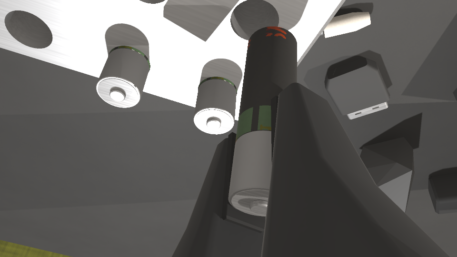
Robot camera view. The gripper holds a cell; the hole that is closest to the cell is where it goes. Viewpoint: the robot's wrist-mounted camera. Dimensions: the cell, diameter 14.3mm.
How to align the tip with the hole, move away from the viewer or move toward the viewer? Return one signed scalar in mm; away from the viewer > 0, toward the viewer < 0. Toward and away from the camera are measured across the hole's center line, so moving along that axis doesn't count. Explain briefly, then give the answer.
Tip at [272, 45], hole at [254, 21]
Gap along the axis ≈ 8.6 mm
Pushed straight in, it lands at [272, 27]
Its miss has a component of 7.2 px away from the viewer
Scale that way ≈ 2.82 px/mm
Offset = 7.2 / 2.82 = 2.6 mm
Answer: -2.6
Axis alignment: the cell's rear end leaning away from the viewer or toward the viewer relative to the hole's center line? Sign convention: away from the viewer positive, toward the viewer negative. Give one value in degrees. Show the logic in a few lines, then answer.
Tip at [272, 45]
50 mm back along its center line: [261, 204]
If it were straight, that would be at [275, 199]
The difference has a component of 6.1 px away from the viewer
At about 2.29 px/mm, that's 6.1 / 2.29 = 2.7 mm
Its rear end leans asin(2.7 / 50) = 3° that way, so its tip points toward the viewer
Answer: 3
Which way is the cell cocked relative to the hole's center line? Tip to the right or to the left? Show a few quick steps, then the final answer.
Tip at [272, 45]
50 mm back along its center line: [261, 204]
If it were straight, that would be at [275, 199]
The difference has a component of 13.7 px to the left
At about 4.85 px/mm, that's 13.7 / 4.85 = 2.8 mm
Its rear end leans asin(2.8 / 50) = 3° that way, so its tip points to the right
Answer: Right
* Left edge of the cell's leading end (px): [248, 45]
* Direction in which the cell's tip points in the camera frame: [0.12, -0.81, 0.58]
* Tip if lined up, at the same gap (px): [254, 38]
